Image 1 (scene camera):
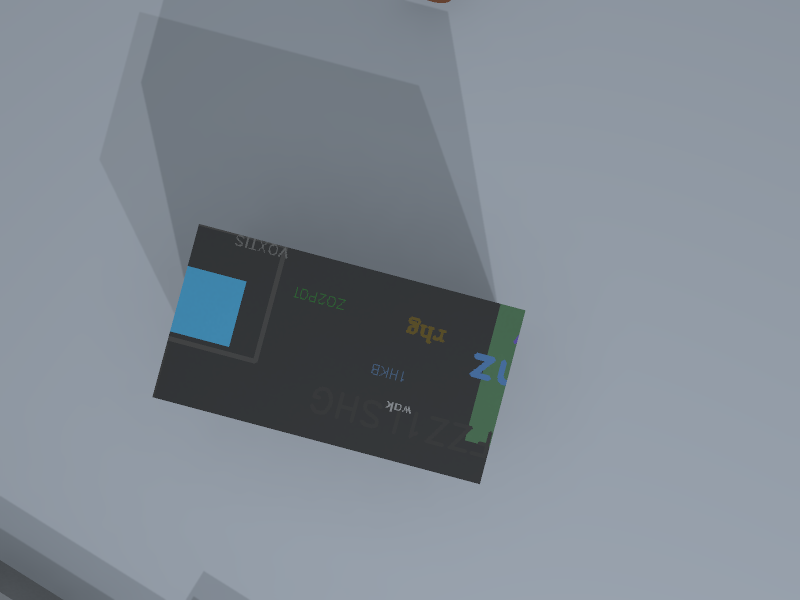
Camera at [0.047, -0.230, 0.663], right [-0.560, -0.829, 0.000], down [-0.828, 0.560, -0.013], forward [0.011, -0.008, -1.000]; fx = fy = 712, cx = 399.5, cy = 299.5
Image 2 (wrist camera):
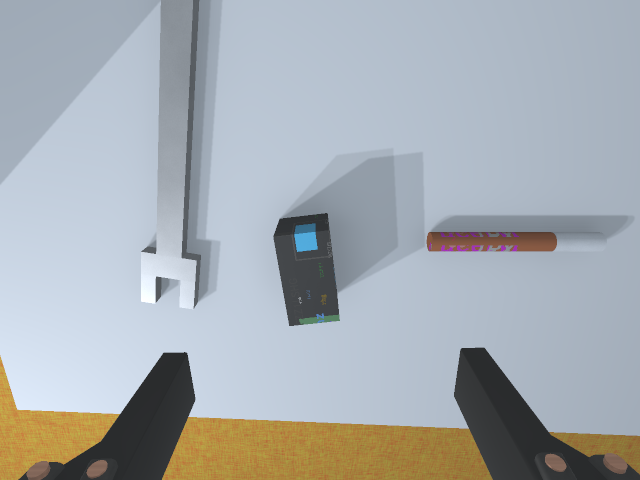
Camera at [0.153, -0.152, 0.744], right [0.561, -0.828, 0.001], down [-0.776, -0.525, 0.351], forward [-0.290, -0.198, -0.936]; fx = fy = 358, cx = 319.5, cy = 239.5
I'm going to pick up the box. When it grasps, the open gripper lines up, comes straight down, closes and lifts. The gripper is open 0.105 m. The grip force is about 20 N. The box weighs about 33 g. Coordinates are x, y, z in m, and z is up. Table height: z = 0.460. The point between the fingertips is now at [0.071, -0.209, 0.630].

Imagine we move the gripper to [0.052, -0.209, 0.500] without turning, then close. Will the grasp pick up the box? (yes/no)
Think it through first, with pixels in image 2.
Open fingertips: [236, 270] and [376, 268]
Their height above the table: 0.040 m
Way in: clear.
The fingers overlap it by 0.004 m from their tips.
Width at the pads: 0.042 m
Once gripped, the pads press on it about 5° from head-on.
Weight: about 33 g
Center of mass: [308, 268], 0.007 m horizontally from the middle of where it's gripped
The pads can hold that.
Answer: yes
